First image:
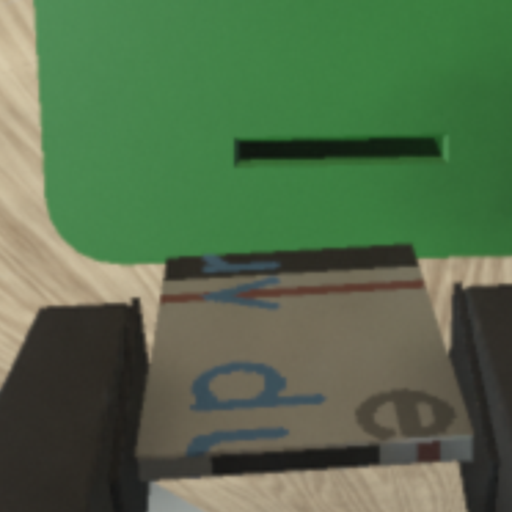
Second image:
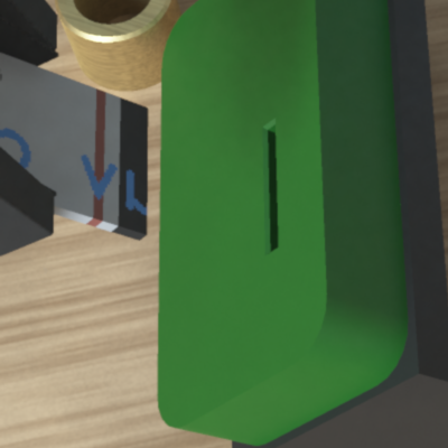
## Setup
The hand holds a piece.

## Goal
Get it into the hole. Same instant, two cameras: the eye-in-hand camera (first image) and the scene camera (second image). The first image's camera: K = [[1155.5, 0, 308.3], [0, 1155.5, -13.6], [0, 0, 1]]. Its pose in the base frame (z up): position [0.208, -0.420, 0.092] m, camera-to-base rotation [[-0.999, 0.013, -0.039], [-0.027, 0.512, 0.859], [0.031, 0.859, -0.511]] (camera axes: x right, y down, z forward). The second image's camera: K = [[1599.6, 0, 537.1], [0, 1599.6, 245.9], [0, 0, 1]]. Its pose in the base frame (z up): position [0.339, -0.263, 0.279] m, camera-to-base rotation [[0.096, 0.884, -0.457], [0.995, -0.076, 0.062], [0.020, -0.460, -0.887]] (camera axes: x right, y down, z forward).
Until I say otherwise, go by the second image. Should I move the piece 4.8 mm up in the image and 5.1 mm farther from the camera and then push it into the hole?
Yes. It's already straight, so go ahead.
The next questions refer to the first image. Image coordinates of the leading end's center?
[290, 259]
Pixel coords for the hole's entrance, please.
[341, 150]
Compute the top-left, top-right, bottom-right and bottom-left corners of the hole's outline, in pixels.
[239, 142], [443, 138], [443, 158], [239, 162]
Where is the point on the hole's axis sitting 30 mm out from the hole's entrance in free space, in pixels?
[363, 264]
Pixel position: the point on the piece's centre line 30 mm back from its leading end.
[305, 443]
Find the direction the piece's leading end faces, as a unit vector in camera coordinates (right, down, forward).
[-0.05, -0.21, 0.98]
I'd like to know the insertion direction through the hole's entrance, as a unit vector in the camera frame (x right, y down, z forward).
[-0.04, -0.22, 0.97]
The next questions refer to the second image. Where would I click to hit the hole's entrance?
[270, 185]
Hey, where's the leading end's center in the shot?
[144, 173]
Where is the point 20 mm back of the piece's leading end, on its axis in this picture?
[29, 133]
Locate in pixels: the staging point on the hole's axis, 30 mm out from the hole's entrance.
[117, 132]
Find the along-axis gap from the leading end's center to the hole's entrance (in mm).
25.7 mm
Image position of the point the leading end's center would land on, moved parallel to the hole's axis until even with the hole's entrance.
[276, 217]
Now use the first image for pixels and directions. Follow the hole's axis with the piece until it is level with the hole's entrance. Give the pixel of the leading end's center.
[284, 162]
